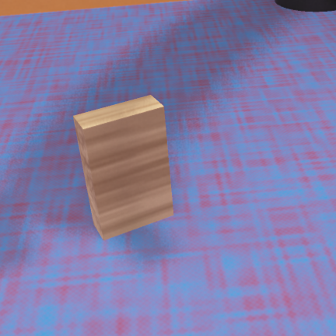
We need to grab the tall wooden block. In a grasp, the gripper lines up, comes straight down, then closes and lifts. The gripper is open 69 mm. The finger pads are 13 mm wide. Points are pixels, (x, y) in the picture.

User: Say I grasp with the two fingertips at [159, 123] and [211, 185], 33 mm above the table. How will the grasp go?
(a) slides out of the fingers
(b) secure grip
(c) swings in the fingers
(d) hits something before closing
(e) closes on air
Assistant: e
